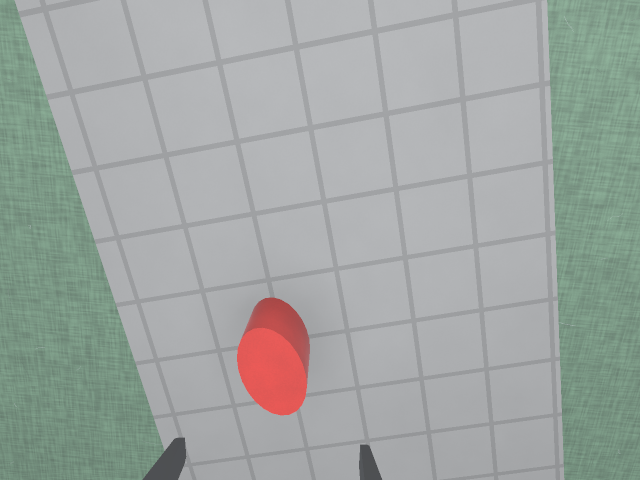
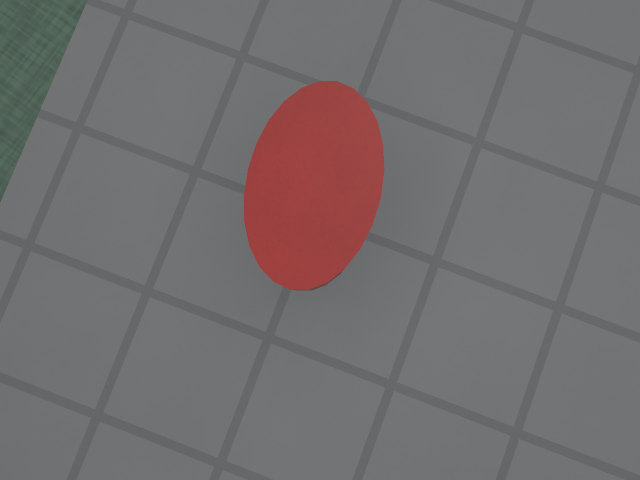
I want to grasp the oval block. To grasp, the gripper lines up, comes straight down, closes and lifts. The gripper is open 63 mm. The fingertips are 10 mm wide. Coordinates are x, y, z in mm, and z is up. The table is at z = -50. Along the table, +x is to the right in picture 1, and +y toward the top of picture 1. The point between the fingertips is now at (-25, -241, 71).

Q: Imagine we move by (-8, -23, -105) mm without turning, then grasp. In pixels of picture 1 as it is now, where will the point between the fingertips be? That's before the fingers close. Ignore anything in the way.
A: (283, 353)

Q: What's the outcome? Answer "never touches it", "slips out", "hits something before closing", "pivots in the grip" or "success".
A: success

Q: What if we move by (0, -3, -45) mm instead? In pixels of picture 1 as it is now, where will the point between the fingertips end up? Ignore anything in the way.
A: (285, 384)

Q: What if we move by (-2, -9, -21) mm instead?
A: (274, 430)
